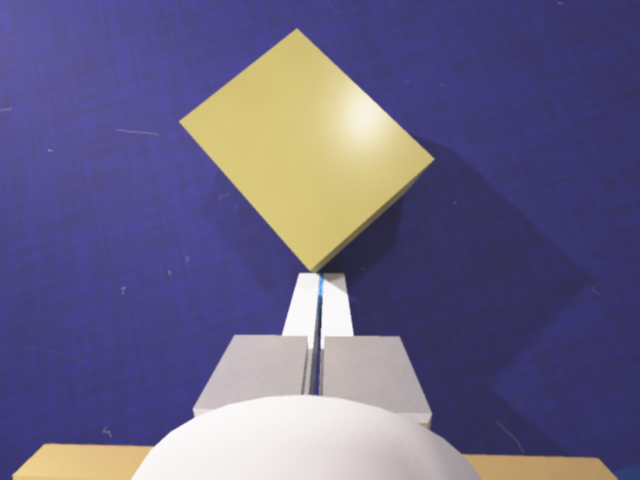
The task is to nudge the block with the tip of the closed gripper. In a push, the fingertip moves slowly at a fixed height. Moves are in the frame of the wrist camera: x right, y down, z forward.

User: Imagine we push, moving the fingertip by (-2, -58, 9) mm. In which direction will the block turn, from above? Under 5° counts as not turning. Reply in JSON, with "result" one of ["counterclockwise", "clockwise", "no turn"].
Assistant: {"result": "no turn"}

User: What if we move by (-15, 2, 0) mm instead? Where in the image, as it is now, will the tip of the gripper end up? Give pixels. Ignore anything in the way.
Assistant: (291, 296)
